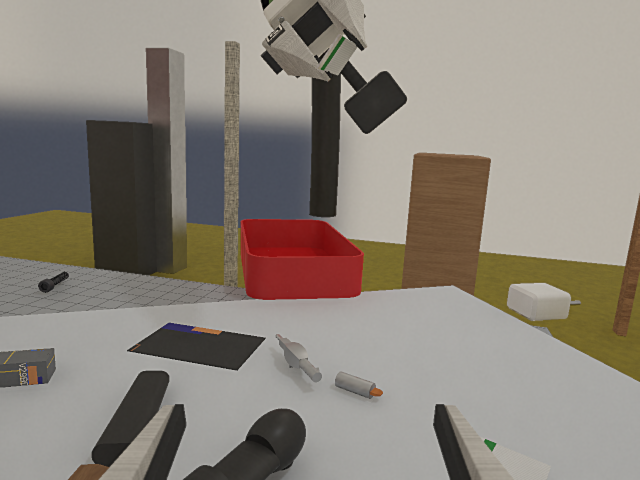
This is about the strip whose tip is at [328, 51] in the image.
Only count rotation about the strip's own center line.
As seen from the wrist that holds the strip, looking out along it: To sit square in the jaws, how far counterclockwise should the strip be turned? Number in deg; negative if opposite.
11
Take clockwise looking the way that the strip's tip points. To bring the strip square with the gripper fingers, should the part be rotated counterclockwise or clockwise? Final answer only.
Counterclockwise
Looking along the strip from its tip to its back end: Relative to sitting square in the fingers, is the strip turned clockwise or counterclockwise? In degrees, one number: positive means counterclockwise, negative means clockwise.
11
